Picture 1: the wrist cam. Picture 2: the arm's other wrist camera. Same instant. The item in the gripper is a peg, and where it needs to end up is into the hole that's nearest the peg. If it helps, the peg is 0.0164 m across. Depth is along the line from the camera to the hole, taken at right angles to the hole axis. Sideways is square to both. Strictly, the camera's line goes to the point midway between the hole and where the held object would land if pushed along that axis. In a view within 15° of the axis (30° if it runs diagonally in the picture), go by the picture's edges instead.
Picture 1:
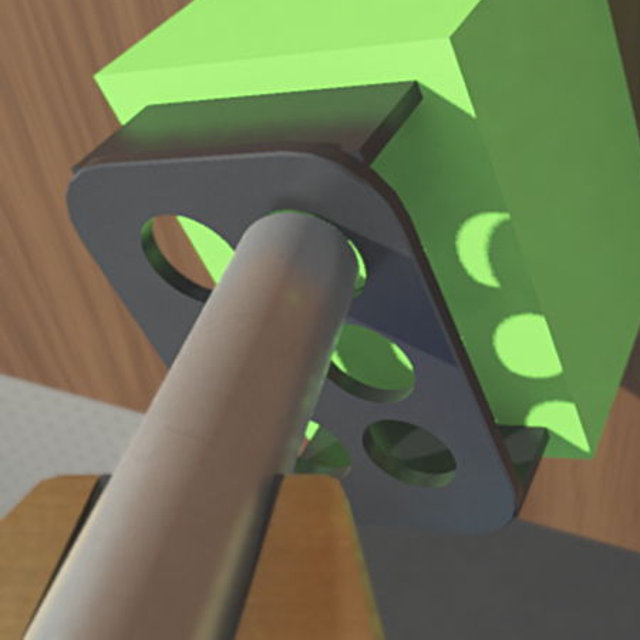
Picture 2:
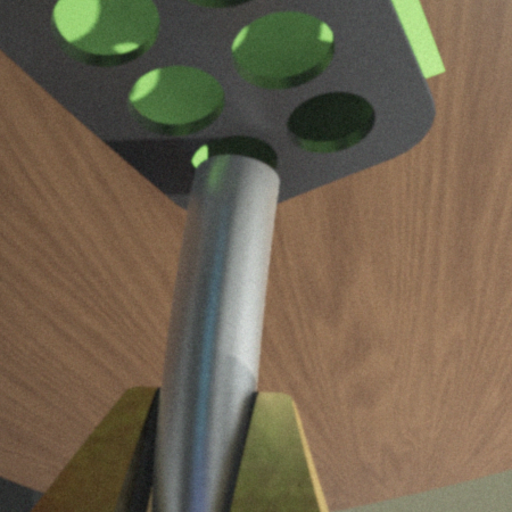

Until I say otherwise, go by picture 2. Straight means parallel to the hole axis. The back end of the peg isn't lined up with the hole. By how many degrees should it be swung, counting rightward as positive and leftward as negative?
+13°
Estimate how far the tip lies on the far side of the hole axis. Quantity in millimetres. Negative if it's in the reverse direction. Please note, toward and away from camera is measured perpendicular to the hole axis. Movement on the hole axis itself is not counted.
1
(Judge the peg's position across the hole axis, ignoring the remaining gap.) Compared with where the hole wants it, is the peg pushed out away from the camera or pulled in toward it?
Pushed out
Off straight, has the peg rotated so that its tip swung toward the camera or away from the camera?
Toward the camera
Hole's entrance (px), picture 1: (309, 258)
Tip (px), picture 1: (299, 263)
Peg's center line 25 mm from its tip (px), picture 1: (246, 384)
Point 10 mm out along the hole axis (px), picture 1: (273, 305)
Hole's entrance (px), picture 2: (234, 164)
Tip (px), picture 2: (237, 177)
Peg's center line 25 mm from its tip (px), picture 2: (218, 302)
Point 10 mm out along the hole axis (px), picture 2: (238, 207)
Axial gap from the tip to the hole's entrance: 2 mm
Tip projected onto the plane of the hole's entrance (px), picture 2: (236, 167)
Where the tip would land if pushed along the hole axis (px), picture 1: (308, 253)
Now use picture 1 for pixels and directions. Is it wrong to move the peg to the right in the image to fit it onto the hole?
No
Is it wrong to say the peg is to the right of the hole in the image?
Yes
